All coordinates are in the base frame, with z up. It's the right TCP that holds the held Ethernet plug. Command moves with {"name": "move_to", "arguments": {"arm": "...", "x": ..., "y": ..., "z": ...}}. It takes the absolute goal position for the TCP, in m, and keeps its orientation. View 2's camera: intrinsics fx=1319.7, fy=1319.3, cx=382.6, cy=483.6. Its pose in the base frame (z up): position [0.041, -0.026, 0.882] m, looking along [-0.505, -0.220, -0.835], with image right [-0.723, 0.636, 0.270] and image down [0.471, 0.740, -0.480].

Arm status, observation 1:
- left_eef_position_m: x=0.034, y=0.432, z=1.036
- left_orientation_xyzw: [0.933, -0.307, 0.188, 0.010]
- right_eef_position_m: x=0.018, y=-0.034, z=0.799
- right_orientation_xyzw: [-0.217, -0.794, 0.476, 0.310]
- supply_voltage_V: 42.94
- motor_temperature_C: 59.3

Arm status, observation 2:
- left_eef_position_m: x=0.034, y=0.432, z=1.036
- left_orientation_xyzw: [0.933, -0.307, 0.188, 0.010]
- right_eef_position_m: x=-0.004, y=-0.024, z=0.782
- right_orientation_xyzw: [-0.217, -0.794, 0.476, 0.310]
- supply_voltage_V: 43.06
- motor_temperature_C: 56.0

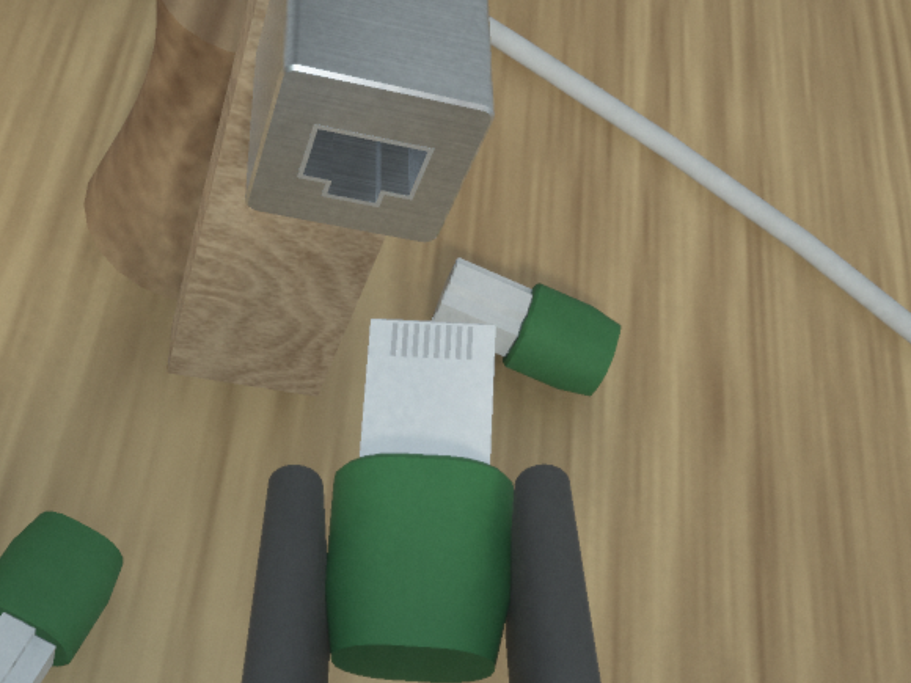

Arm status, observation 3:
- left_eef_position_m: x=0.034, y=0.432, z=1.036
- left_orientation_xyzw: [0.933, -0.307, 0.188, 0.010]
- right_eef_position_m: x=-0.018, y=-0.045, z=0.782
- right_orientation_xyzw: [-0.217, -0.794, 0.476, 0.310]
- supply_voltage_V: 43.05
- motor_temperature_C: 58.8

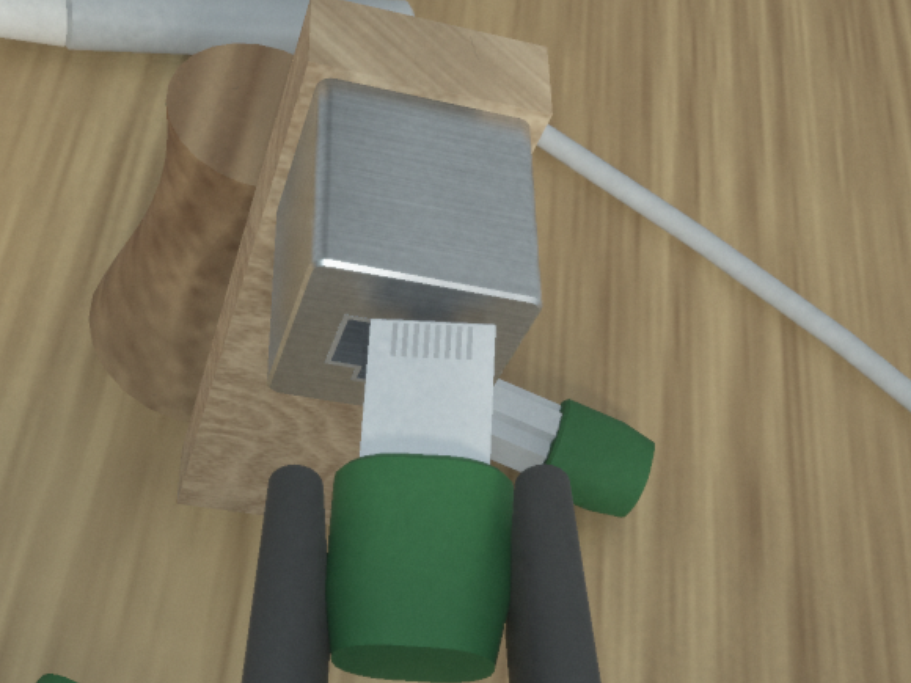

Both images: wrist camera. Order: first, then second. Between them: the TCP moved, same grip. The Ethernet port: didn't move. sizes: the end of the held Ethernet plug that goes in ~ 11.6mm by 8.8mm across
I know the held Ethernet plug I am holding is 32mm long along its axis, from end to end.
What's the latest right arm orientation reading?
[-0.217, -0.794, 0.476, 0.310]
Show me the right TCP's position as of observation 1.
x=0.018, y=-0.034, z=0.799
